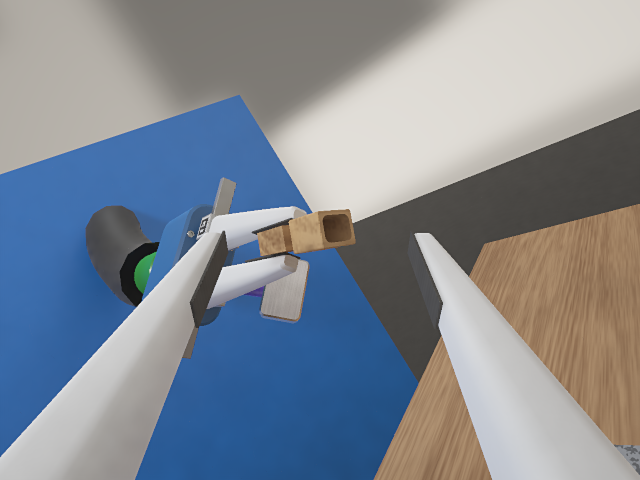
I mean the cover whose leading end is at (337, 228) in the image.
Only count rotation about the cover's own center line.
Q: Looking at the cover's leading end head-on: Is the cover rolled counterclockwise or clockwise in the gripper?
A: Counterclockwise

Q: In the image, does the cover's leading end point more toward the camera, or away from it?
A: Toward
